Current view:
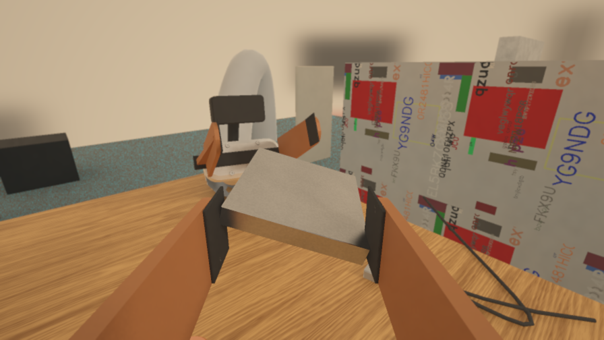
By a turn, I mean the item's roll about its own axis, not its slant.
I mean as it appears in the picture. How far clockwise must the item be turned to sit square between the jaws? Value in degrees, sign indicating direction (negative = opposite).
-16
